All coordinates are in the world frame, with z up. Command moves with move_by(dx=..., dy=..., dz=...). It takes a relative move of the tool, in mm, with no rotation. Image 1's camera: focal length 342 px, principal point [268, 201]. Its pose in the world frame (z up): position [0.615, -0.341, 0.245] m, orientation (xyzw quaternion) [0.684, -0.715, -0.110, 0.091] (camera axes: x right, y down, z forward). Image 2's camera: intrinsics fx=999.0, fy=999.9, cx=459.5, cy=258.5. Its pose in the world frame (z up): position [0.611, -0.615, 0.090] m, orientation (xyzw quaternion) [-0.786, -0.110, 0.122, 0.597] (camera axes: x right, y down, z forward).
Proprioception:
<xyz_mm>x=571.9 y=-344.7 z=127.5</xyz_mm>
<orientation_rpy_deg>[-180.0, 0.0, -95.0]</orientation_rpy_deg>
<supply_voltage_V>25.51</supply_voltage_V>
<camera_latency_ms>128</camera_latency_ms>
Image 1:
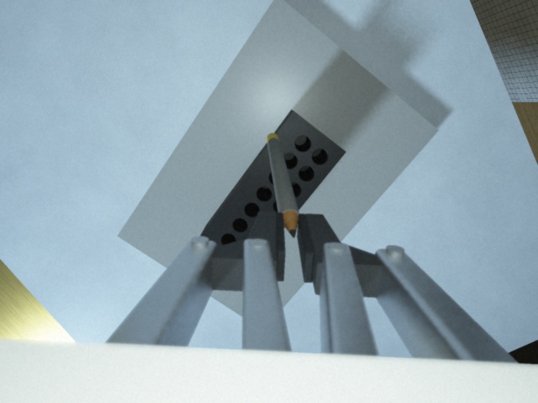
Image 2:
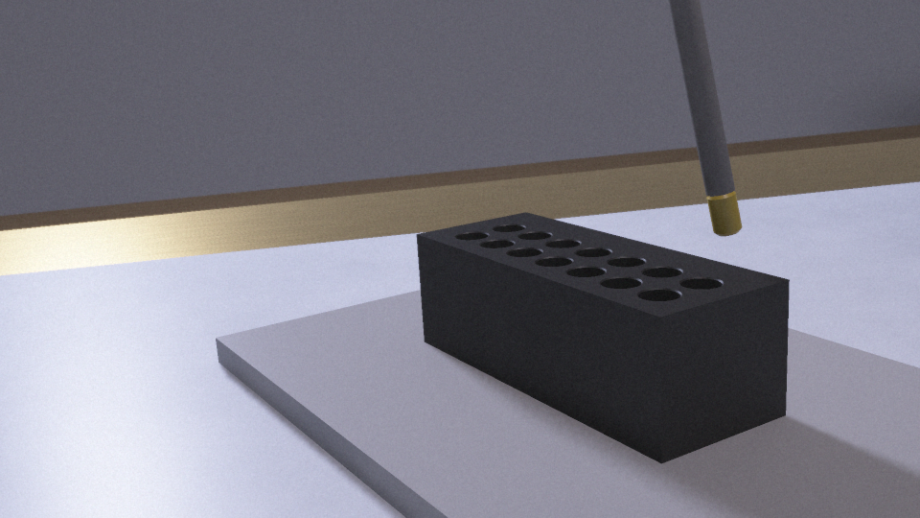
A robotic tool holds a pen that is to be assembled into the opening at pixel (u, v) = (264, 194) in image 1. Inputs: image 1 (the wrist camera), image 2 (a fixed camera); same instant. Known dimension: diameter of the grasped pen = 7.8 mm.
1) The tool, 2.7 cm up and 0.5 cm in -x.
move_by(dx=-5.0, dy=0.0, dz=27.0)
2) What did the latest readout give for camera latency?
128 ms
